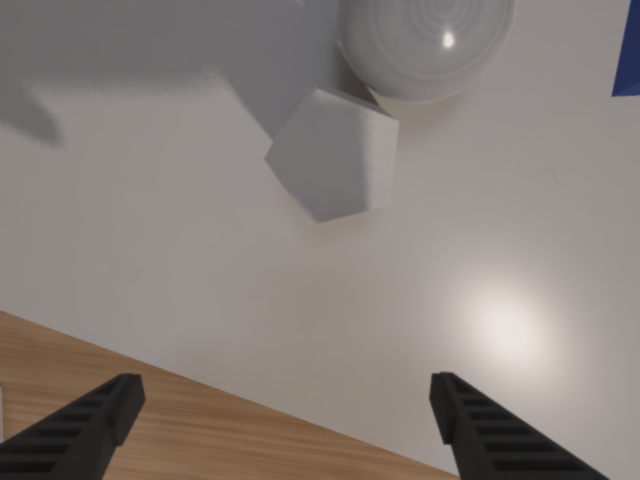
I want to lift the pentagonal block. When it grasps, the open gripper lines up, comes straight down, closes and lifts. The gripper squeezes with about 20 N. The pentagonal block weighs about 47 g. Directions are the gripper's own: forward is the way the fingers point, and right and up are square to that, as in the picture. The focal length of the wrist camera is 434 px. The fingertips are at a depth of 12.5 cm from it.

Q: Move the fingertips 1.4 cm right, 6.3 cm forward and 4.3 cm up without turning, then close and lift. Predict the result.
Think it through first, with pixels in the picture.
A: Open fingertips: (223, 184) and (437, 183)
Their height above the table: 1.5 cm
Way in: clear.
The fingers overlap it by 2.9 cm from their tips.
Width at the pads: 3.2 cm
Once gripped, the pads press on it about 20° from head-on.
Weight: about 47 g
Center of mass: (333, 148), 1.5 cm horizontally from the middle of where it's gripped
The pads can hold that.
Answer: It's held firmly, and lifts cleanly.

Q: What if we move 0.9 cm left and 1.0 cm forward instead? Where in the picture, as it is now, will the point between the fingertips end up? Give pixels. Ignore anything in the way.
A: (261, 363)

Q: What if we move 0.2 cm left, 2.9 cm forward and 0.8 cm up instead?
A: (285, 308)

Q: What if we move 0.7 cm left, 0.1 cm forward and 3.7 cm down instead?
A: (268, 475)

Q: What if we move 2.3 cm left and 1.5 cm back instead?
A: (193, 428)

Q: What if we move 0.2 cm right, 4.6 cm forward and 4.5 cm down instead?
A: (302, 396)

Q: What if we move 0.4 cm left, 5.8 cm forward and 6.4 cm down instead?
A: (290, 409)
